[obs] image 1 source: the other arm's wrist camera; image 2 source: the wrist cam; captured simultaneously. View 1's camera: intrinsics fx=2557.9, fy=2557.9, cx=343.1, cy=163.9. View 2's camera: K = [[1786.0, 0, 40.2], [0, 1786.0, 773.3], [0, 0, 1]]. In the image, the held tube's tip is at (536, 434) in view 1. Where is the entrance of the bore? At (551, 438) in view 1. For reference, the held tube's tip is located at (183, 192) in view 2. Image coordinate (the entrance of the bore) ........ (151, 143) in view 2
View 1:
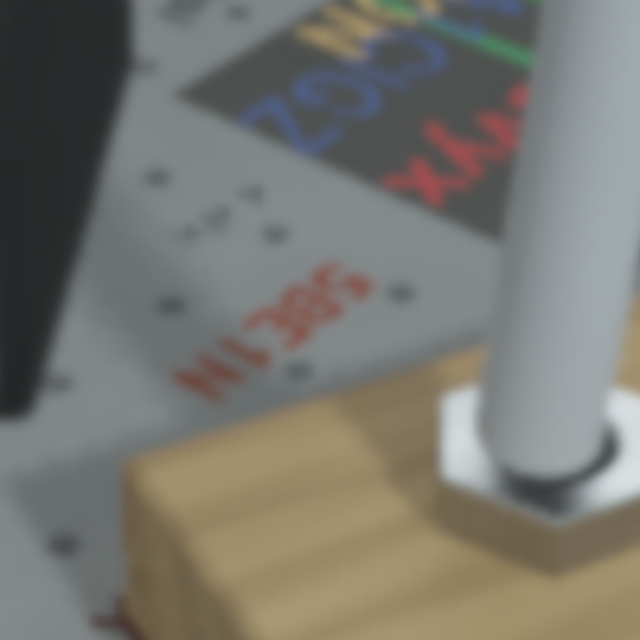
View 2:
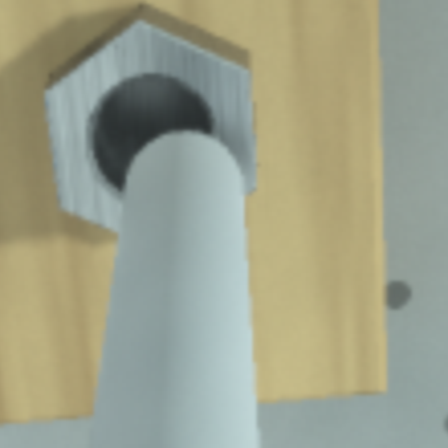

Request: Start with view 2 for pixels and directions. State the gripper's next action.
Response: Swing the held tube's rear end 5° away from the camera, pivoting on its tip. Shift the held tube 4.7 mm left and 3.9 mm towards the camera. Then guide it straight in.
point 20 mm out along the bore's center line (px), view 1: (563, 296)
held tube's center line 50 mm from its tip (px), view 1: (608, 47)
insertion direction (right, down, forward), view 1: [-0.02, 0.84, 0.55]
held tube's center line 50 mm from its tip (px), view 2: (178, 329)
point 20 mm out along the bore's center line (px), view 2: (143, 200)
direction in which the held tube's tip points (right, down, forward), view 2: [0.08, -0.55, 0.83]
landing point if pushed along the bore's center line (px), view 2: (184, 177)
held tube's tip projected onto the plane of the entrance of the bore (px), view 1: (533, 469)
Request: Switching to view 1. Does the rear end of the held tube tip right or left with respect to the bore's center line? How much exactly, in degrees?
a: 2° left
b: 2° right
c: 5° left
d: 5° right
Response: d
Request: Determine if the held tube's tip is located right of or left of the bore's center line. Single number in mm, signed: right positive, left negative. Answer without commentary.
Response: -1.7
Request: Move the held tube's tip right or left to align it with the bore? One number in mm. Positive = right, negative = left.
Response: 1.7
